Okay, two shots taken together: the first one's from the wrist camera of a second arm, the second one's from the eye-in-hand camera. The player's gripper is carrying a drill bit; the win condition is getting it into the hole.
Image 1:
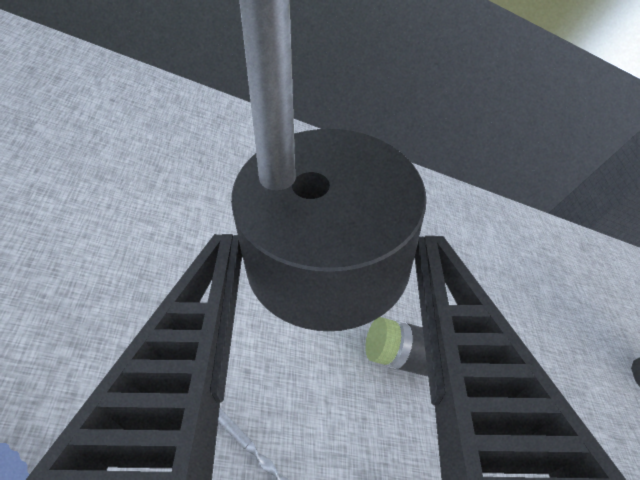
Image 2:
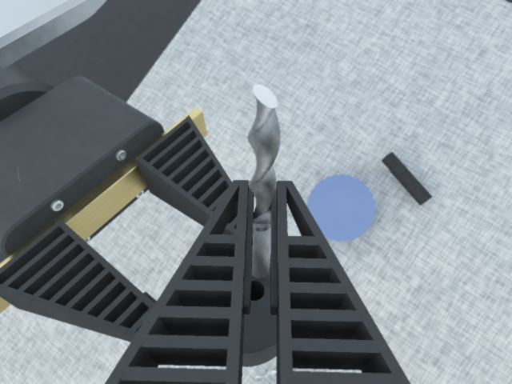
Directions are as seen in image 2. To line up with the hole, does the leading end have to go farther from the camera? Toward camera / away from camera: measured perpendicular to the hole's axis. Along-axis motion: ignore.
no
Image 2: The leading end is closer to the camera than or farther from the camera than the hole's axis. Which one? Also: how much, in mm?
farther, 6 mm
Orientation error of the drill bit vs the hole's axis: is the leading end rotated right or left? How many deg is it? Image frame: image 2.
left, 0.4°
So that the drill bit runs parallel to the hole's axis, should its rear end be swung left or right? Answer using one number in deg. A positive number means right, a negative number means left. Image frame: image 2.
-0.4
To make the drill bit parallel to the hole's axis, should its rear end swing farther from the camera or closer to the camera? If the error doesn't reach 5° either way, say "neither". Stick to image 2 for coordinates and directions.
neither
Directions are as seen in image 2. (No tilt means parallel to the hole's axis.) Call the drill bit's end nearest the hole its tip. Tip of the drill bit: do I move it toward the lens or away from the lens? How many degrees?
Toward the lens, 2.0°
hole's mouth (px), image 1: (310, 185)
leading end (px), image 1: (277, 180)
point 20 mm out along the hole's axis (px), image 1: (307, 97)
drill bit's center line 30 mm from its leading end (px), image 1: (266, 20)
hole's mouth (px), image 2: (254, 290)
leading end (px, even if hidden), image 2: (259, 269)
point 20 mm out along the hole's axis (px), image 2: (253, 266)
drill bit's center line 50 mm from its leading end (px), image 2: (262, 192)
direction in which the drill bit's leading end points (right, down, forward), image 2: [0.00, 0.54, 0.84]
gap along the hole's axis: 4 mm
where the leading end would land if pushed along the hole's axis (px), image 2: (259, 273)
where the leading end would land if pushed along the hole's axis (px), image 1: (278, 193)
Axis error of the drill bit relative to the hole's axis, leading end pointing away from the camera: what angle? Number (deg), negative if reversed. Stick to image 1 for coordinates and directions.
-1.5
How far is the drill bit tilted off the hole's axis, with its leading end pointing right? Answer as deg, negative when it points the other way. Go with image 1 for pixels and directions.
-1.4
